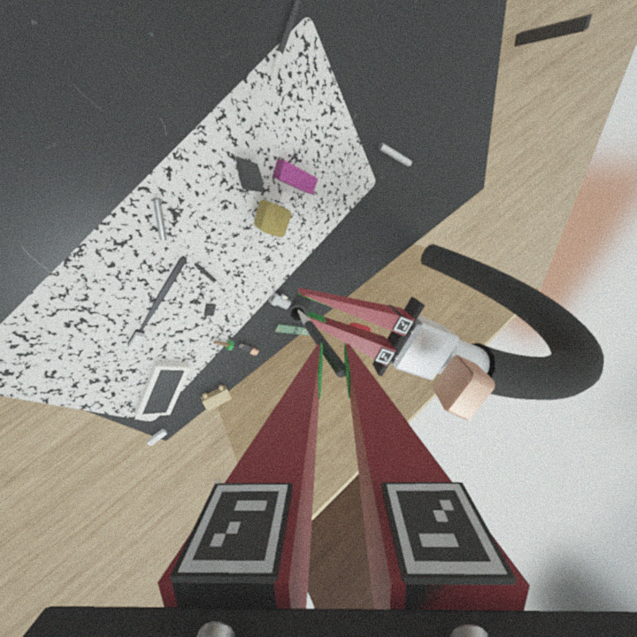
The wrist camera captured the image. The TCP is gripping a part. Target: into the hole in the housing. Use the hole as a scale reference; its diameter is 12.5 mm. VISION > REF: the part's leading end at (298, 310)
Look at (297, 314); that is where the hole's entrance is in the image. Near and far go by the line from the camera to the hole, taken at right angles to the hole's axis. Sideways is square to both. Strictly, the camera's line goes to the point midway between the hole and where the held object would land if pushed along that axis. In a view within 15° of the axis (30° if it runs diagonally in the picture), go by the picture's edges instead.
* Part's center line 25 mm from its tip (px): (307, 323)
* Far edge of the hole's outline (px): (295, 320)
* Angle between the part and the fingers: 25°
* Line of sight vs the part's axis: 29°
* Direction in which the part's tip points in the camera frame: [-0.36, -0.38, 0.85]
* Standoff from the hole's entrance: 9.2 mm
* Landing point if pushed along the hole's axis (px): (299, 307)
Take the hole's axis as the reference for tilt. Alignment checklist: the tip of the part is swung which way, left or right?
left
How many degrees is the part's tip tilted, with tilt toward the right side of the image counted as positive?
-23°
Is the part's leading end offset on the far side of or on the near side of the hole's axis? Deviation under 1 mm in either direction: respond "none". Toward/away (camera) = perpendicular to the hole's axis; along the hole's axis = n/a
Near side
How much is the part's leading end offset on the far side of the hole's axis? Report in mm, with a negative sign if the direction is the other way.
-6.6
